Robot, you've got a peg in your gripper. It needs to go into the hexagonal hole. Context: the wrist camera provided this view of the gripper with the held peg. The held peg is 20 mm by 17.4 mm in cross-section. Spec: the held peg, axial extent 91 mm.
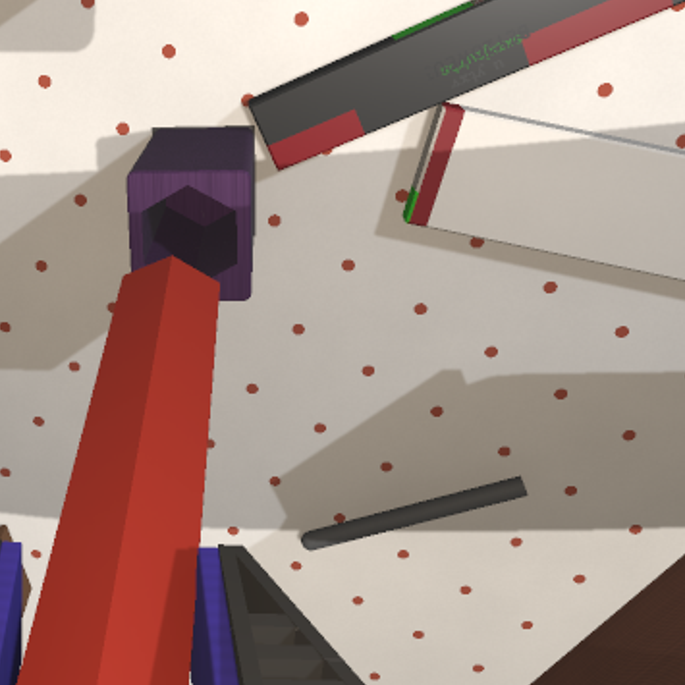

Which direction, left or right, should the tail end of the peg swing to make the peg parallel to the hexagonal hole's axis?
Left
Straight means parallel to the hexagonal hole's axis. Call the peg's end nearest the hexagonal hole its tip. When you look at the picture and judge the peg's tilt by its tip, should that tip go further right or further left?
The tip should go further right.
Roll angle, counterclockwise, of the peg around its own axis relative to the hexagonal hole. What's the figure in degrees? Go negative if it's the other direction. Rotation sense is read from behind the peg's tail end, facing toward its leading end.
-5
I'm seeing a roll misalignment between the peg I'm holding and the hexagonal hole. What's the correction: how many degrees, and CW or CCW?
5° CCW
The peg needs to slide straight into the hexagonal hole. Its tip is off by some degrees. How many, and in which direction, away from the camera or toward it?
12 degrees, toward the camera.
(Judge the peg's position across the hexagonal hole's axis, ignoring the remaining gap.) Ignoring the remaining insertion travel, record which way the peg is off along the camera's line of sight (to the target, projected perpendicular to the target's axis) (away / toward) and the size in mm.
Away, 9.5 mm
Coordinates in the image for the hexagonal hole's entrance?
(189, 237)
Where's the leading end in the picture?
(170, 300)
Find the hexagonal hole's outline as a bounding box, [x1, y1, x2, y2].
[141, 188, 237, 285]
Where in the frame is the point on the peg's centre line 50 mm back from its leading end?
(135, 514)
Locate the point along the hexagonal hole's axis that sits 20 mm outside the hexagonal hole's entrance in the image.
(179, 275)
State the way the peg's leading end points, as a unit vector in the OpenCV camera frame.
[0.12, -0.51, 0.85]
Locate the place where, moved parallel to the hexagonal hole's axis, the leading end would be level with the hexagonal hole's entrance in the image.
(175, 282)
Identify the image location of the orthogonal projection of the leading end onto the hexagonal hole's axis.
(185, 252)
